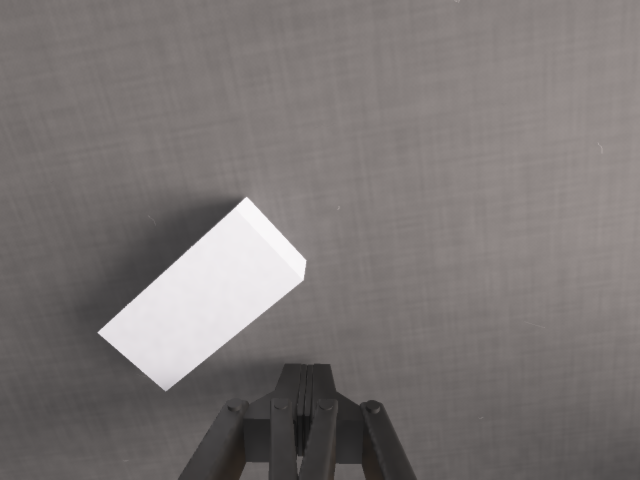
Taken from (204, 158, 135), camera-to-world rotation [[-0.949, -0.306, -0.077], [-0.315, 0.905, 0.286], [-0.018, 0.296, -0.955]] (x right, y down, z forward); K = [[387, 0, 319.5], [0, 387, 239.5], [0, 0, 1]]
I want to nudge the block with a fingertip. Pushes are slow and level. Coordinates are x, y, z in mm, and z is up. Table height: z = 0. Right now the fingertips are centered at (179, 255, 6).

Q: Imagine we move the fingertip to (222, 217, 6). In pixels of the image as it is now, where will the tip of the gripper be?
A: (226, 265)

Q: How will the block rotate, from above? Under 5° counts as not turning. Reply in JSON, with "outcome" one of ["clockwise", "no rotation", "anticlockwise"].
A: {"outcome": "anticlockwise"}

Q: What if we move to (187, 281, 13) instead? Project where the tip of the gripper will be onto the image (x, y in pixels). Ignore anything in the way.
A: (268, 441)
